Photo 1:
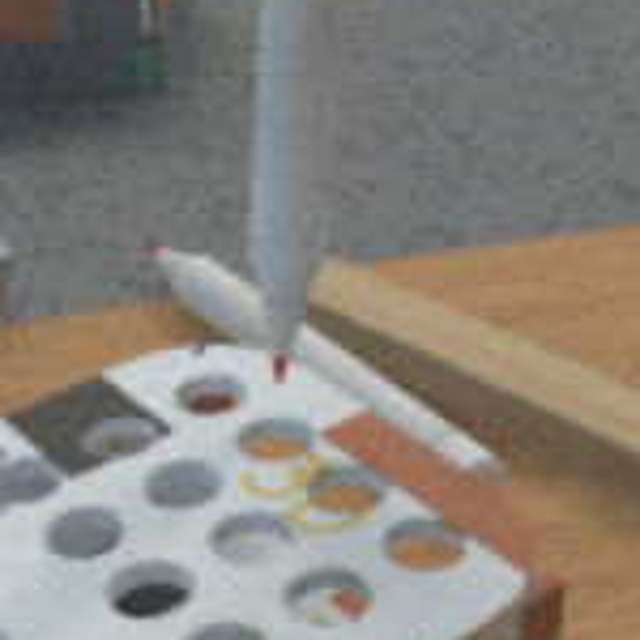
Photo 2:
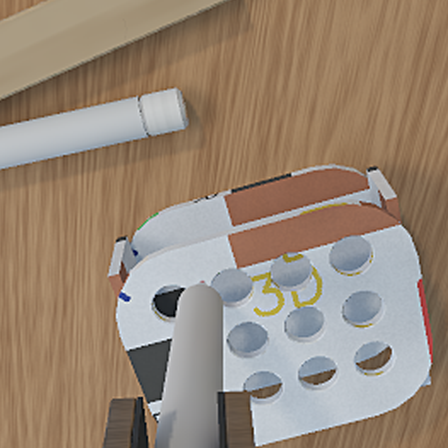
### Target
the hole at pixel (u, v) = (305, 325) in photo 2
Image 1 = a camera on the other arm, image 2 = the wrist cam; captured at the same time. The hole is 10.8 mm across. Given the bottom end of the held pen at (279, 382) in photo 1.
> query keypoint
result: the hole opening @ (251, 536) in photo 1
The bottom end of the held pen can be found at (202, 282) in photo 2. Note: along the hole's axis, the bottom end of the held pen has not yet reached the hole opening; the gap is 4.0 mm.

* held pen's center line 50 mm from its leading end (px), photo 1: (299, 41)
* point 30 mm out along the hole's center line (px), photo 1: (232, 334)
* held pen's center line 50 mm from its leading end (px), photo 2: (196, 358)
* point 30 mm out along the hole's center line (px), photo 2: (321, 384)
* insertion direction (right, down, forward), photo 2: [-0.07, -0.51, 0.86]
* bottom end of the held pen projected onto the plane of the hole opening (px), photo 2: (202, 276)
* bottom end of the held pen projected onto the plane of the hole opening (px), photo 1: (280, 405)
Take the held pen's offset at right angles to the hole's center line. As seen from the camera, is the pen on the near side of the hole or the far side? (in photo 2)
near
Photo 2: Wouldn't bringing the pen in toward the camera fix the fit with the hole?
No
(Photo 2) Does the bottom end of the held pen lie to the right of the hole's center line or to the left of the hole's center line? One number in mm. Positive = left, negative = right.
24.6
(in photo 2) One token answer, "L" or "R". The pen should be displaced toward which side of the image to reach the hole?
R
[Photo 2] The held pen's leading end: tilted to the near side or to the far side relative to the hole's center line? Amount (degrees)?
far side, 8°
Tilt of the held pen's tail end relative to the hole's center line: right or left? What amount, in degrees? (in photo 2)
left, 1°
